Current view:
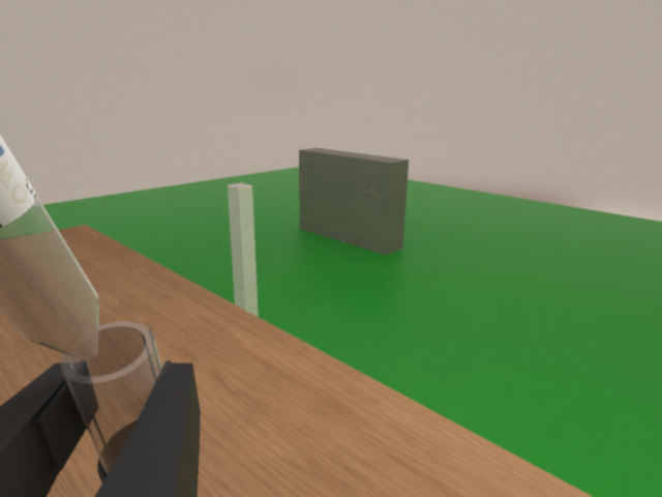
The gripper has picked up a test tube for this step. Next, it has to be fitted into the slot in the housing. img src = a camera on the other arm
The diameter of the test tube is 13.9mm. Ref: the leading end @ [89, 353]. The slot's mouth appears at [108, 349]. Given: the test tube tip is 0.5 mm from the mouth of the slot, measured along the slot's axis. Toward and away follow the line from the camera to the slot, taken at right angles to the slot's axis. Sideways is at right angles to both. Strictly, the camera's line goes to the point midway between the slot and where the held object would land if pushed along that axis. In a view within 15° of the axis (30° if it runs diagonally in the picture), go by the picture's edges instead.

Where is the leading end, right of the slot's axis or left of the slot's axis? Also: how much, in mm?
left, 3.5 mm
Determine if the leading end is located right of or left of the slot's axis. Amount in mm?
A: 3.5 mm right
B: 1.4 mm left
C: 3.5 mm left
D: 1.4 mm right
C
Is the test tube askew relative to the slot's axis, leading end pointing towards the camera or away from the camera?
away
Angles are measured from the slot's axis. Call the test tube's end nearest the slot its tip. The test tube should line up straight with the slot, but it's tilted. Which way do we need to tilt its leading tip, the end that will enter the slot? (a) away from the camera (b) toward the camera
b
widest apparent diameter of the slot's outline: 79 px
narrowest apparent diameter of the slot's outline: 44 px
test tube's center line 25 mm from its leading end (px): [24, 262]
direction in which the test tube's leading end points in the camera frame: [0.11, 0.76, 0.64]
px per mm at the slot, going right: 5.4
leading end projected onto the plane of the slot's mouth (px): [90, 355]
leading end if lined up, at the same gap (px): [108, 348]
